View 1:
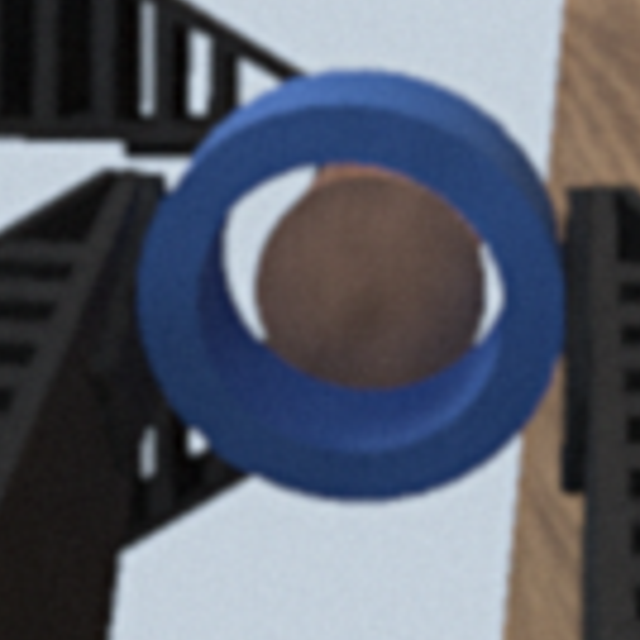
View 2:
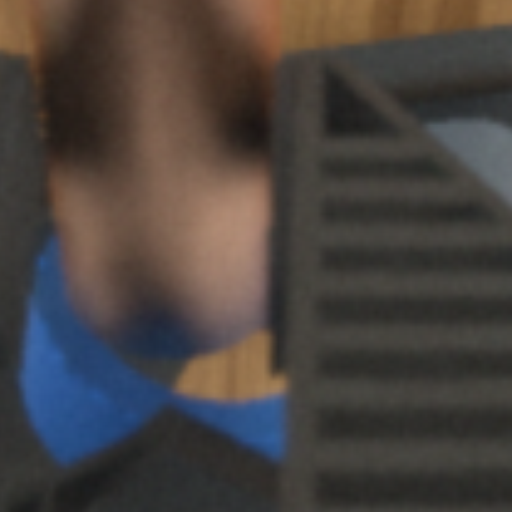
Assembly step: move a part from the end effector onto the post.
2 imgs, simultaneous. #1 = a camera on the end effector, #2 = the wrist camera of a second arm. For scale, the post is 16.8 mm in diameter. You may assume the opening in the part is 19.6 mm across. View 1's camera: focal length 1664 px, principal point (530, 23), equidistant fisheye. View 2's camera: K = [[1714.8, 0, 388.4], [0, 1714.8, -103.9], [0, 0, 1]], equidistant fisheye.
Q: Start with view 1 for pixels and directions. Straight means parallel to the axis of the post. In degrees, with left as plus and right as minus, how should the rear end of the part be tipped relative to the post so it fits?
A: -4°
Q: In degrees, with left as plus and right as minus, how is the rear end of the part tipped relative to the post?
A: +4°
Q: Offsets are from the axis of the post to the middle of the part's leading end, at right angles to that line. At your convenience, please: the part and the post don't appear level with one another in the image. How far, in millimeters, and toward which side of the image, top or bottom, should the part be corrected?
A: Toward the bottom, 3 mm
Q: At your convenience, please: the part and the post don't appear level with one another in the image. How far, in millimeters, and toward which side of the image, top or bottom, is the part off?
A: Toward the top, 3 mm
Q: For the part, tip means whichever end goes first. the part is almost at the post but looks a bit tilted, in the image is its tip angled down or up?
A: its tip is angled up.
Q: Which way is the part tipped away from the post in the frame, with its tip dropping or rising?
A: rising
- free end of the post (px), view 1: (370, 292)
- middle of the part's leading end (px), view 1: (365, 260)
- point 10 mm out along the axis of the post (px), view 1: (363, 315)
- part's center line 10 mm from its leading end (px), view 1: (348, 312)
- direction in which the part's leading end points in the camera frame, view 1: [0.01, -0.19, 0.98]
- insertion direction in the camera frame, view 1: [-0.05, 0.01, 1.00]
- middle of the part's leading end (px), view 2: (211, 304)
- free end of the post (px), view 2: (175, 275)
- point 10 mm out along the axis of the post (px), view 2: (182, 359)
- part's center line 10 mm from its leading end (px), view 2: (191, 387)
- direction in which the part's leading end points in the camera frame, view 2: [0.23, -0.83, -0.51]
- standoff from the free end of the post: 3 mm
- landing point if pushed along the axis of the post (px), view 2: (210, 278)
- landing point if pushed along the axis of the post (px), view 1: (367, 254)
